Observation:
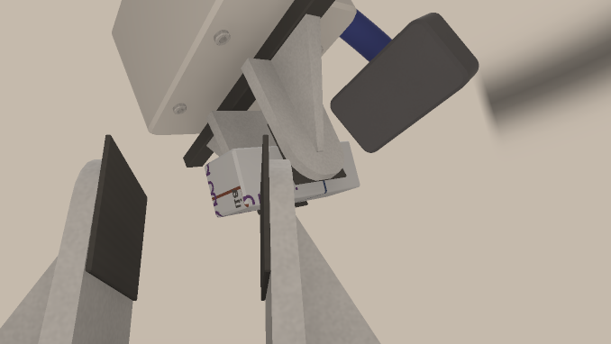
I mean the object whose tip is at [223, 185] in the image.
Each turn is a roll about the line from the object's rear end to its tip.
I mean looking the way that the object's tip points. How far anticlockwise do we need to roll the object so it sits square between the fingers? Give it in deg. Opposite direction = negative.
-15
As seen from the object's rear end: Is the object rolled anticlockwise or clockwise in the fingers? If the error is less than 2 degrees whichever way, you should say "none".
Anticlockwise
